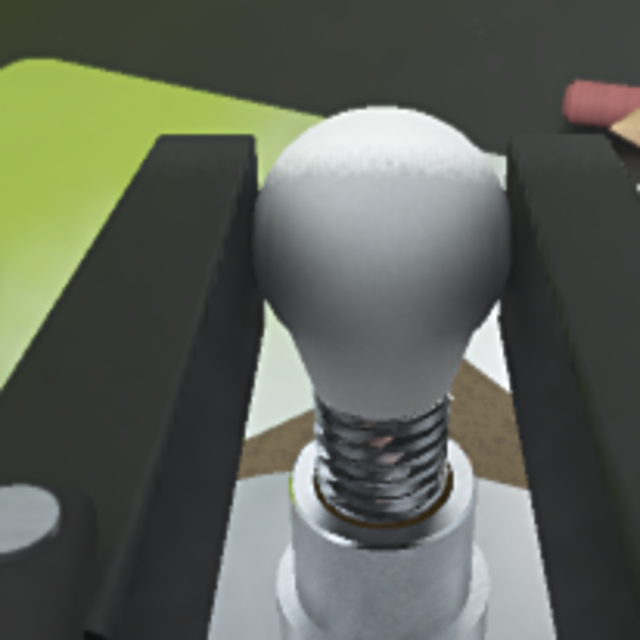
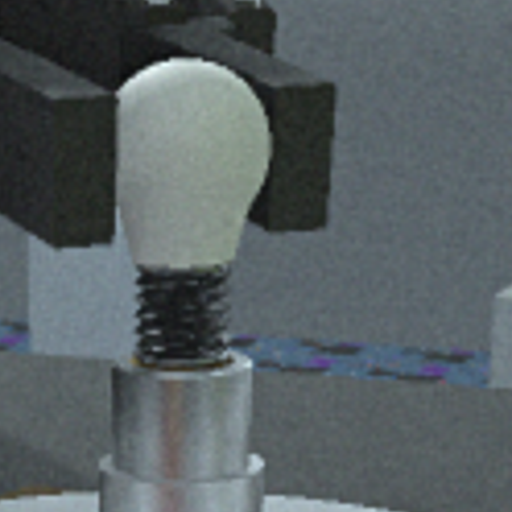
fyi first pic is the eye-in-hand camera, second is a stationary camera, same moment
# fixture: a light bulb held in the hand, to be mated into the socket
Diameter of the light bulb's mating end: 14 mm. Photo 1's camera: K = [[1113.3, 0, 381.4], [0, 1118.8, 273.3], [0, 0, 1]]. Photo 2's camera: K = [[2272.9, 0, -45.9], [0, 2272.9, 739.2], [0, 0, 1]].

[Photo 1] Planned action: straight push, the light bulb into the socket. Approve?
Yes. It's lined up and straight, so guide it straight in.
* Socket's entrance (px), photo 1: [383, 477]
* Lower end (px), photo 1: [381, 479]
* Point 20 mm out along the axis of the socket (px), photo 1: [383, 321]
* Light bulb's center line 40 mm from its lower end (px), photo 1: [382, 129]
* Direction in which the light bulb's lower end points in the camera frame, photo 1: [0.00, 0.84, 0.54]
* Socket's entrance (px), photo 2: [181, 360]
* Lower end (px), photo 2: [181, 358]
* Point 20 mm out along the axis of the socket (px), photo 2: [183, 217]
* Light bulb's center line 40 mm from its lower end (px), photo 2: [184, 66]
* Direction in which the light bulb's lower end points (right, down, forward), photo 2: [0.03, 0.93, 0.36]
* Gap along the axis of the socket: 0.2 mm
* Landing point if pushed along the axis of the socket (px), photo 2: [181, 359]
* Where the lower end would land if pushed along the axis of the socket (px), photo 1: [381, 480]

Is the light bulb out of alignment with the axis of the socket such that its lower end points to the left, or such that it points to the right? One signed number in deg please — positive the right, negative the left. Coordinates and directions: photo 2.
0
